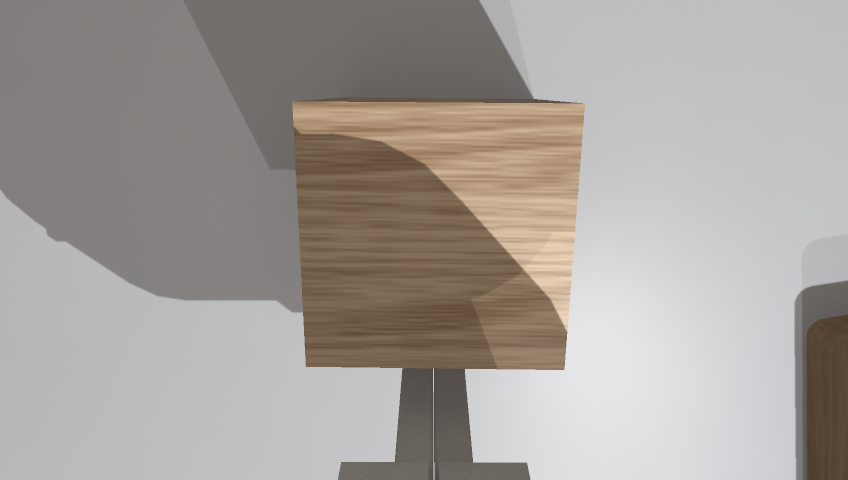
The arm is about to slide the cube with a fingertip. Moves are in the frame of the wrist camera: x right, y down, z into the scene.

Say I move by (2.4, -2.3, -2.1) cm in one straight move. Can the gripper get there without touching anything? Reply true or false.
false
